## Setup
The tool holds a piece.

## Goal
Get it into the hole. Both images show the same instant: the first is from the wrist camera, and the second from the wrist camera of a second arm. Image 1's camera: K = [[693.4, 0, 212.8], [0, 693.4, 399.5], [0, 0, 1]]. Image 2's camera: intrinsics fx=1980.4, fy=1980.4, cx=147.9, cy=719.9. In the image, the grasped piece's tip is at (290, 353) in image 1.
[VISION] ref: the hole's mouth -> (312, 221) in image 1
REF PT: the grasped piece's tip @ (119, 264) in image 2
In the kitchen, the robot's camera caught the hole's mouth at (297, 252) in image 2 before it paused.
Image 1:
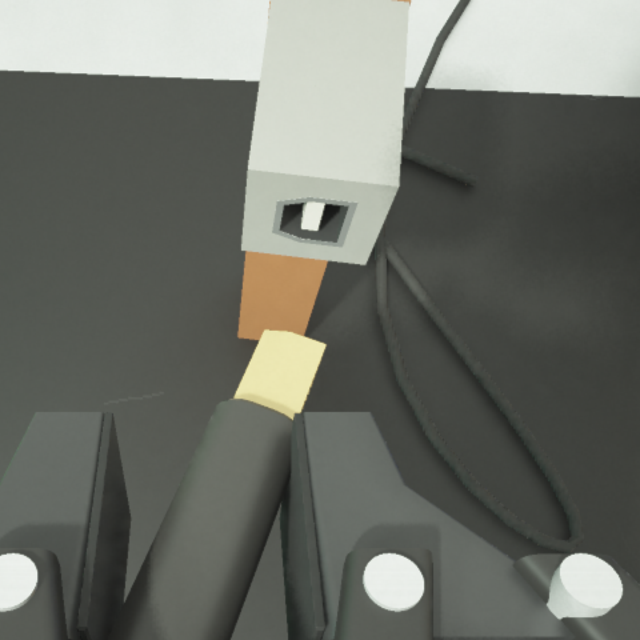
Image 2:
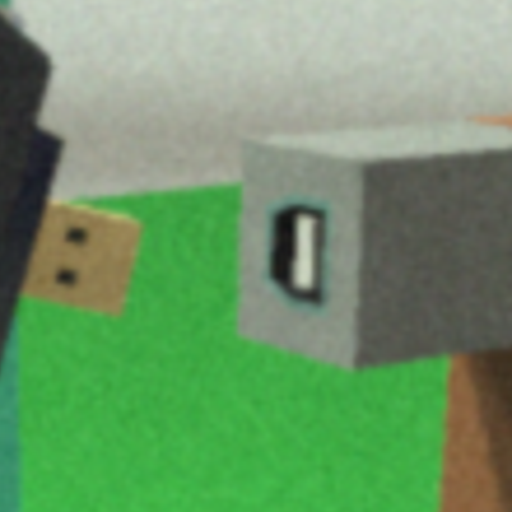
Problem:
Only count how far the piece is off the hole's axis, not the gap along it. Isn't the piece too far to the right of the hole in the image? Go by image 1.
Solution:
No
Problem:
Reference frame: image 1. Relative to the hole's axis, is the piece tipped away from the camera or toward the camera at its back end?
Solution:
Toward
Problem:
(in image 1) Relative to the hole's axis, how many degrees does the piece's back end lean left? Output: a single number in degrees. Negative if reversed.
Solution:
13
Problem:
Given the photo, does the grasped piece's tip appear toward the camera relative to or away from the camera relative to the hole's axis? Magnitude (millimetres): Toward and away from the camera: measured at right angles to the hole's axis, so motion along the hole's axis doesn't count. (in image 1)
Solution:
Toward, 0.7 mm
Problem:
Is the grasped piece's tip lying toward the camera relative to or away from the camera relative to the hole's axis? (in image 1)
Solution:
Toward
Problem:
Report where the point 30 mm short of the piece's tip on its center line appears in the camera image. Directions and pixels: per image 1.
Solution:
(196, 579)
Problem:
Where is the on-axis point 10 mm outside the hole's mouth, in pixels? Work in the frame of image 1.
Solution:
(305, 290)
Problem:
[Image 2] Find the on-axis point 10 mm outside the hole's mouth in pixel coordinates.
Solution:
(208, 263)
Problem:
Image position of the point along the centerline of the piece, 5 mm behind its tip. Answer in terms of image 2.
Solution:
(66, 252)
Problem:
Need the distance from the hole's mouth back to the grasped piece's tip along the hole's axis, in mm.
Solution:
18.8 mm
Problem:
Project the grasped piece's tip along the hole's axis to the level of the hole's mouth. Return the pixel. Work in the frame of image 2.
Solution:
(290, 244)
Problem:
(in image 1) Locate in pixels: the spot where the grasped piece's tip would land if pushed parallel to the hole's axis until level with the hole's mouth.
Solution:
(304, 218)
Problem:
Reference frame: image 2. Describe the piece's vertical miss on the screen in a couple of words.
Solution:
Too far up
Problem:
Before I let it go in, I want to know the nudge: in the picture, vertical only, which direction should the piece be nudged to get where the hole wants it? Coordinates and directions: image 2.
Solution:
Down
